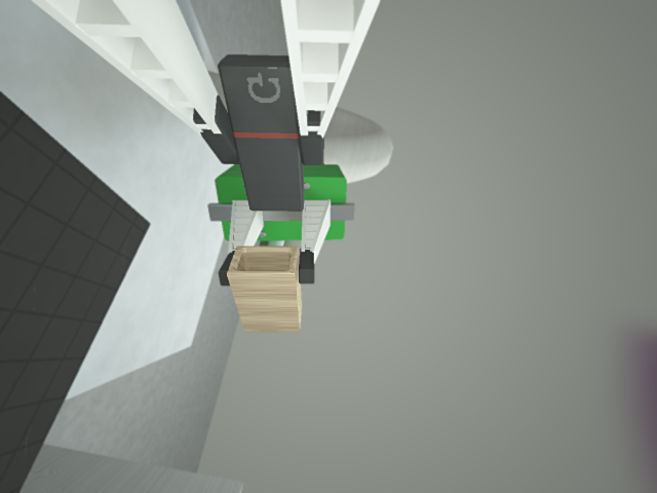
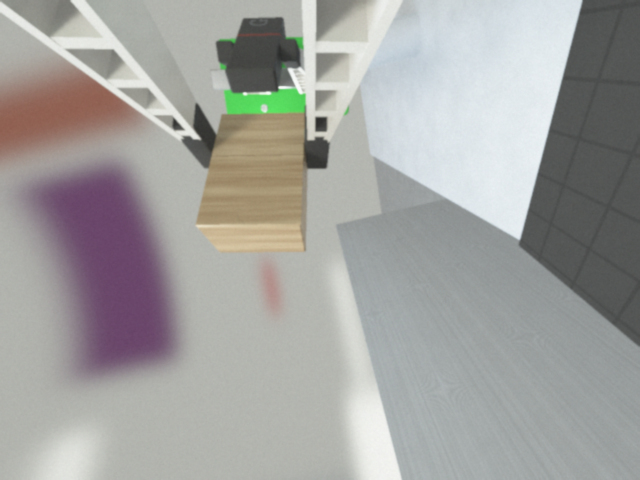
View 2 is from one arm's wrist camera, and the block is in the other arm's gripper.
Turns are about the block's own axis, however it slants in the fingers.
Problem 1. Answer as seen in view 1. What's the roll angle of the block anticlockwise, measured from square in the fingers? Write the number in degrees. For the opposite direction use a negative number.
0
